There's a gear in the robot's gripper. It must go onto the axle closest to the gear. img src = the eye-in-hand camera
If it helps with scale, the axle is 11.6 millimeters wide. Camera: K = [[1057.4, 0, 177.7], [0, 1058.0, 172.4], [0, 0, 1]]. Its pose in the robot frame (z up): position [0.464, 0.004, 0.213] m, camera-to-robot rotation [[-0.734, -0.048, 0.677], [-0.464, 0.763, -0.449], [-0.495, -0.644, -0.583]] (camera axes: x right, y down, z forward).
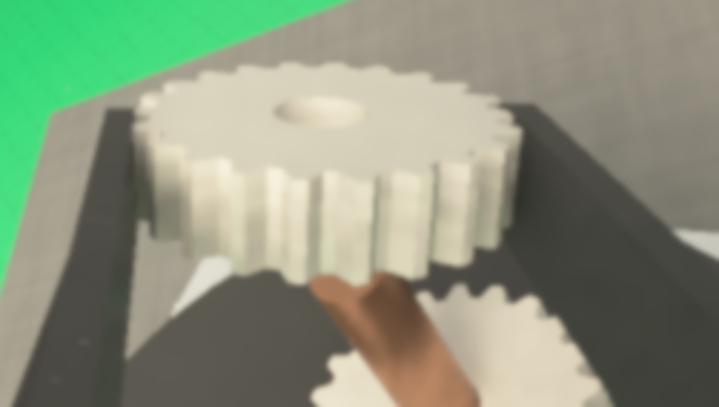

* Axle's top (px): (347, 267)
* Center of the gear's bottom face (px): (317, 200)
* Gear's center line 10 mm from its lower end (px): (320, 125)
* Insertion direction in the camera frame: [0.50, 0.64, 0.58]
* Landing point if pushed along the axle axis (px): (360, 264)

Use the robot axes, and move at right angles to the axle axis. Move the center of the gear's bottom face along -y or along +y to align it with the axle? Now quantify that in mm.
+y, 0.7 mm

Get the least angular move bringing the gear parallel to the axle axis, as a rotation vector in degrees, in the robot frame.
[-33, 11, 0]

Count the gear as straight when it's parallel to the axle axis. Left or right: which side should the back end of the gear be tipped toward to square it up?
Left

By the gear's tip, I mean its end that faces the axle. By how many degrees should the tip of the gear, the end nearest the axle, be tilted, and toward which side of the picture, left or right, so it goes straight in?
32.6° to the right

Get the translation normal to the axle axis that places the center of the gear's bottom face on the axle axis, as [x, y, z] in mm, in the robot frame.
[1.7, 0.7, 0.0]

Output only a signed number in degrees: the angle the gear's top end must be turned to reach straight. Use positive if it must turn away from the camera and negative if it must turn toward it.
-14.2

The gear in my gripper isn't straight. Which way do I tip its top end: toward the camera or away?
Toward the camera.
